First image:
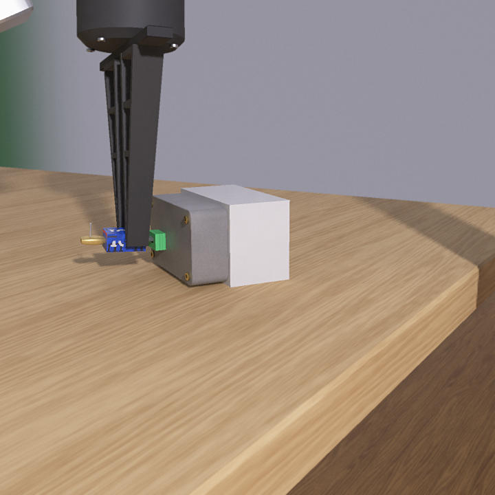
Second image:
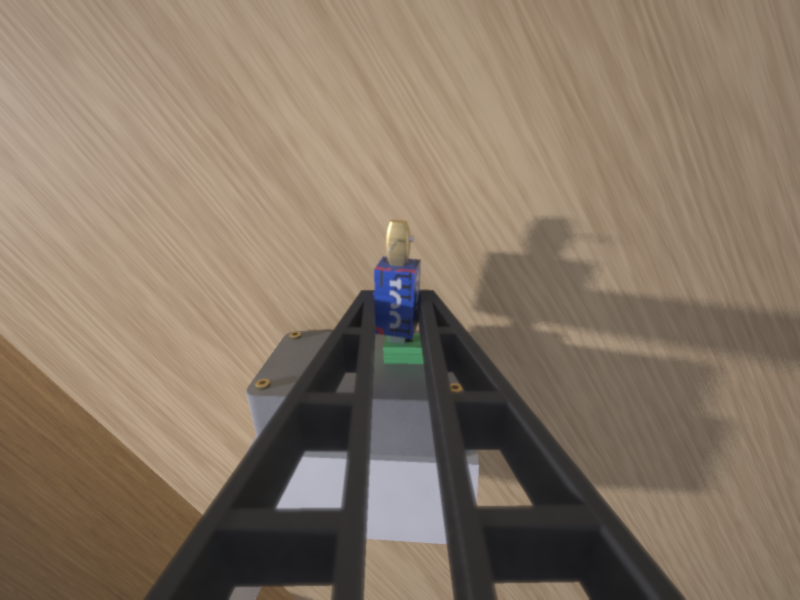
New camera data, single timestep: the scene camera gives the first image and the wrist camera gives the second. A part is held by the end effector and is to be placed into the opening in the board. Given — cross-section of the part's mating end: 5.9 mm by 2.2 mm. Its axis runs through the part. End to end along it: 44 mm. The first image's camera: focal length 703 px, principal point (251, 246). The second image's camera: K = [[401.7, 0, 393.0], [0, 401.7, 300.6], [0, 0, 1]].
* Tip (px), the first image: (152, 238)
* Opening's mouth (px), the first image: (151, 240)
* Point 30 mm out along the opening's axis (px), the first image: (104, 245)
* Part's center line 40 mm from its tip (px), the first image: (87, 240)
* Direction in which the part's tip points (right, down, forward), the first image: [0.92, -0.03, 0.39]
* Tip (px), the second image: (397, 341)
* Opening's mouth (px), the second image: (404, 340)
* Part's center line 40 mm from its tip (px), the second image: (398, 233)
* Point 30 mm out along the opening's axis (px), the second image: (401, 260)
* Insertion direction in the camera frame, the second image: [0.05, 0.91, 0.41]
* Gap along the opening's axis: 0.4 mm
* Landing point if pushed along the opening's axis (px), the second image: (397, 342)
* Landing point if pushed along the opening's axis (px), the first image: (152, 238)

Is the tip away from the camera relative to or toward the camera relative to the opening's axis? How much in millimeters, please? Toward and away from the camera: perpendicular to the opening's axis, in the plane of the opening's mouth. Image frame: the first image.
Toward, 2.6 mm

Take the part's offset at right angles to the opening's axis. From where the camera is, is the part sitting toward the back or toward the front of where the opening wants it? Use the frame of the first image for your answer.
front

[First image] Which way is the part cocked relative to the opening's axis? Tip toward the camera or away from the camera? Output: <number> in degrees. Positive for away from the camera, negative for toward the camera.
-2

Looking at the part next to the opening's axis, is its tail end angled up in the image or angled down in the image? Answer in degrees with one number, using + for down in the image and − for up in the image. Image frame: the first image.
-4

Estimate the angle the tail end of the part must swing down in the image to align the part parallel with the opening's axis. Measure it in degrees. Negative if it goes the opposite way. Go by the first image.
4

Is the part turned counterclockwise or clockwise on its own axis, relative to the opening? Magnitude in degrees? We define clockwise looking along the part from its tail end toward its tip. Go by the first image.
Clockwise, 7°
